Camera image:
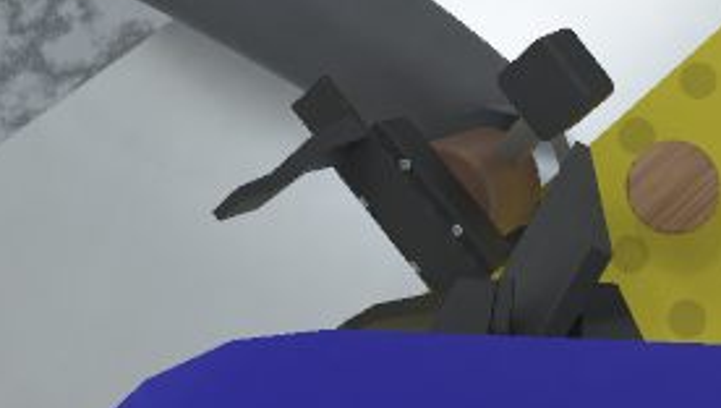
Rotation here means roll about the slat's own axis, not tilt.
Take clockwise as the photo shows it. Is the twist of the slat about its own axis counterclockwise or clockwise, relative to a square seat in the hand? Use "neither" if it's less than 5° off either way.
Clockwise
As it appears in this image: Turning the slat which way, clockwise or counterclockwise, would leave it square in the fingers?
Counterclockwise
